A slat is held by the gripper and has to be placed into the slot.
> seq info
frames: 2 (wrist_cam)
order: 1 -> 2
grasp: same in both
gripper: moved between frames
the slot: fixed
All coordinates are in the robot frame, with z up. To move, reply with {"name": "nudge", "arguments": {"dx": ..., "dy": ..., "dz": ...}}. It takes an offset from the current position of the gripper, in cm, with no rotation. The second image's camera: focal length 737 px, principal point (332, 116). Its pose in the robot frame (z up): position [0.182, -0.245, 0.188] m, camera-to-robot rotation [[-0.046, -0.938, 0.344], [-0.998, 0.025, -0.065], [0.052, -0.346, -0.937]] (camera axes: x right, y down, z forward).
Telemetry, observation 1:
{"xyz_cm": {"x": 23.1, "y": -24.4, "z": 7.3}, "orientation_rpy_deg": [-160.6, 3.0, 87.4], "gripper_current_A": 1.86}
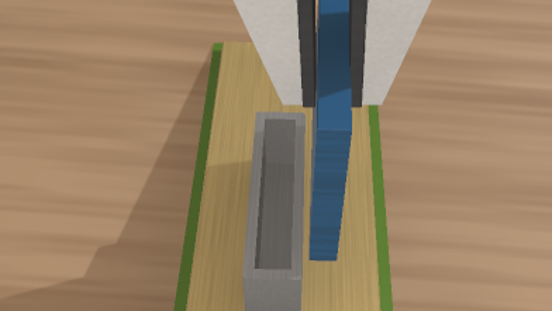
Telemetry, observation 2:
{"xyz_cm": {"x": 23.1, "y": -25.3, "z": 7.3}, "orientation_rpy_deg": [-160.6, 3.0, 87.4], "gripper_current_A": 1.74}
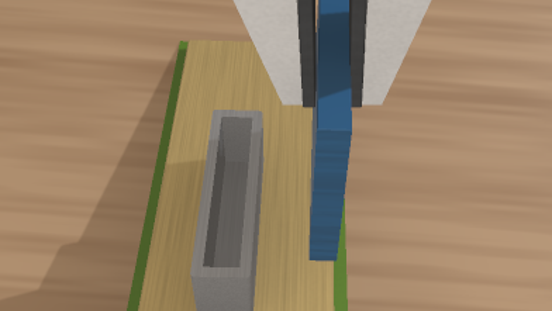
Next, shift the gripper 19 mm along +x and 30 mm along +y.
{"name": "nudge", "arguments": {"dx": 1.9, "dy": 3.0, "dz": 0.0}}
